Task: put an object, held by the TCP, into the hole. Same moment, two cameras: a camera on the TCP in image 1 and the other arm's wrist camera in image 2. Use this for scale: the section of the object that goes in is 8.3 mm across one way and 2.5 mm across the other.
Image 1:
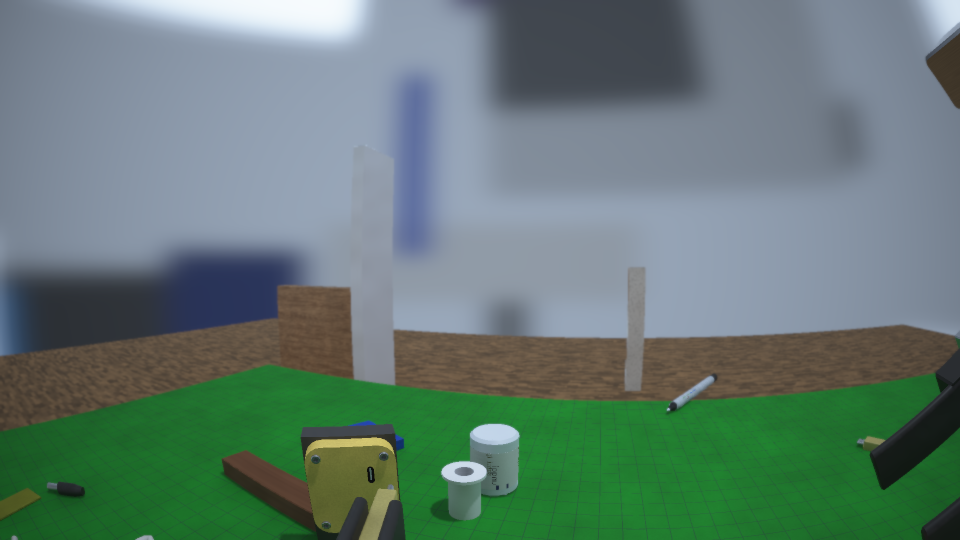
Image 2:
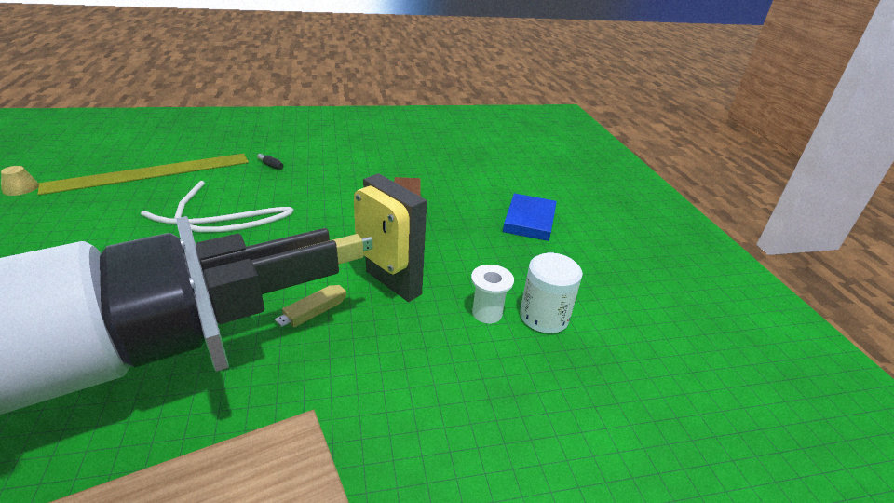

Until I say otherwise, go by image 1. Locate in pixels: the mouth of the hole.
(370, 474)
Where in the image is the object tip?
(391, 492)
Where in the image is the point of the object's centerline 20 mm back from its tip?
(382, 518)
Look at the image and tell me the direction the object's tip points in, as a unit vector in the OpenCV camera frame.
[-0.02, 0.00, 1.00]
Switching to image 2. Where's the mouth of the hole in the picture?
(384, 226)
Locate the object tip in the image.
(372, 242)
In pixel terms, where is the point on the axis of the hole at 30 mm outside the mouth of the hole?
(343, 245)
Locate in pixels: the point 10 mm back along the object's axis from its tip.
(355, 246)
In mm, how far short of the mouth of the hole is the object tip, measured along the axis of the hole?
15.5 mm
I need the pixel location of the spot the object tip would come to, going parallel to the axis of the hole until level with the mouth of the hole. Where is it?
(392, 233)
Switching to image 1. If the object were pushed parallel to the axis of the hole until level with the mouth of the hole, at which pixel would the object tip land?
(387, 475)
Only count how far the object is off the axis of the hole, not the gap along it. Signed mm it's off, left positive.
-7.3 mm
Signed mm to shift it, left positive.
7.3 mm
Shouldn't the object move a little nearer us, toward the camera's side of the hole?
Yes
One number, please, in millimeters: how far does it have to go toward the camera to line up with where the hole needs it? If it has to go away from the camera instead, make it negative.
+1.4 mm
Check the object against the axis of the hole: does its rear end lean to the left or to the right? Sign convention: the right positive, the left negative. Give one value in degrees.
-17
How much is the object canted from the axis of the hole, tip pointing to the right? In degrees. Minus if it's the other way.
17
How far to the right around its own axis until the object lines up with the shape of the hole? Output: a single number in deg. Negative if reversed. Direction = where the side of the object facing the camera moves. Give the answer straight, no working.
0
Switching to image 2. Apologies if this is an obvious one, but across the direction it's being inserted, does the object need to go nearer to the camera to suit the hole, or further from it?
further
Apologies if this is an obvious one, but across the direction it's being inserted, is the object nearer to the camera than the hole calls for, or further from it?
nearer
